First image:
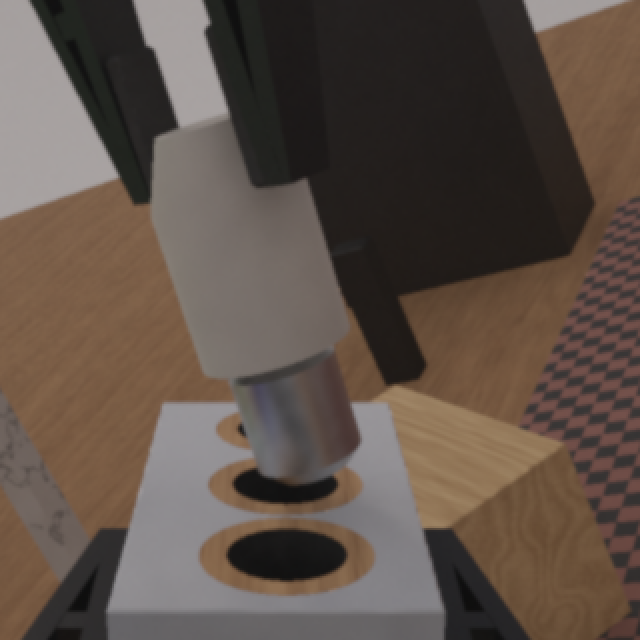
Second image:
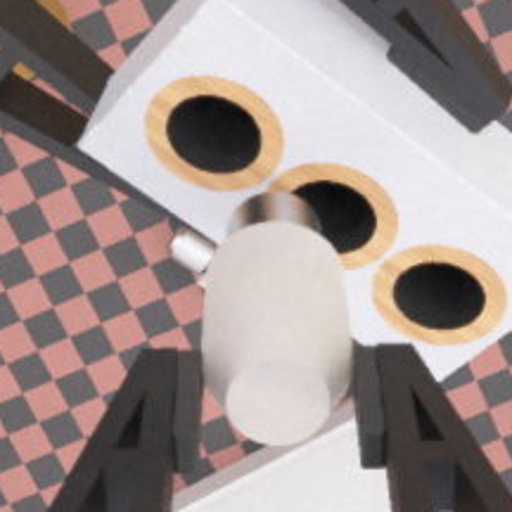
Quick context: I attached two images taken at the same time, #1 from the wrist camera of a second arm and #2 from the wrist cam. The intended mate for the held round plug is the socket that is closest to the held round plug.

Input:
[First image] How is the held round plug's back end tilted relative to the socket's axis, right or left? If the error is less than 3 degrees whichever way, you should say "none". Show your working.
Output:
Leading end at [314, 467]
30 mm back along its center line: [229, 201]
If it were straight, that would be at [317, 189]
The difference has a component of 87.3 px left
At about 9.92 px/mm, that's 87.3 / 9.92 = 8.8 mm
Its back end leans asin(8.8 / 30) = 17° that way, so its leading end points right
Answer: left

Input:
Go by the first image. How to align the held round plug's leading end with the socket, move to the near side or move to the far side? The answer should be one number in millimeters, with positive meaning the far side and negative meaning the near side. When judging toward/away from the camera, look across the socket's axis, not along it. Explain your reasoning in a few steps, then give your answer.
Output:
The first image: leading end at [314, 467], socket at [285, 483]
The second image: leading end at [273, 227], socket at [329, 218]
Let g be the gap along the axis, d the offset away from the first image's camera, and s the offset to the right in the first image
s ≈ 3.2 mm
In the first image it looks 1.7 mm out along the axis: 0.92 g + 0.38 d = 1.7
In the second image it looks -6.4 mm across the axis (right is positive): 0.88 d - 0.48 s = -6.4
Solving: g = 4.1 mm, d = -5.5 mm
Answer: 5.5

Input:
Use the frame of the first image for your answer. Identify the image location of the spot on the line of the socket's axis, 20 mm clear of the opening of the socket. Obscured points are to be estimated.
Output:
[285, 312]

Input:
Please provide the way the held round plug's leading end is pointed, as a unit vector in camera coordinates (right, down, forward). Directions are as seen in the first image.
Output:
[0.29, 0.91, 0.29]

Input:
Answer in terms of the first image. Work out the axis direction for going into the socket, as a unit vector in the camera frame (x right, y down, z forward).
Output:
[0.00, 0.95, 0.32]

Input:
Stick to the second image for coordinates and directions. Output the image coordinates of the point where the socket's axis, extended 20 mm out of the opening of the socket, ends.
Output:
[302, 327]

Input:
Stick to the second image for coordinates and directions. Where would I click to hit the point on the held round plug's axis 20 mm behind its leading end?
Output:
[275, 310]

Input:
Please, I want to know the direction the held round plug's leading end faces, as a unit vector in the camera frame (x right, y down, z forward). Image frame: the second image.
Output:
[-0.01, -0.46, 0.89]

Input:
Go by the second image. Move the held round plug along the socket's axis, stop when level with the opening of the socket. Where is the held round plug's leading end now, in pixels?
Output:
[280, 206]

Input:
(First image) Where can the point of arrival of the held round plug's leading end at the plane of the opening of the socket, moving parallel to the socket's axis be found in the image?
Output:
[313, 503]

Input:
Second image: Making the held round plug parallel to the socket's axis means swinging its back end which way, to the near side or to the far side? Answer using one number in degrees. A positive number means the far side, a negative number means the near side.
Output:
15

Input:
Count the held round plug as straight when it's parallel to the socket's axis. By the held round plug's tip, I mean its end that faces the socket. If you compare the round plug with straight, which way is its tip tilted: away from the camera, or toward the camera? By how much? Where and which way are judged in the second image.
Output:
Away from the camera, 15 degrees
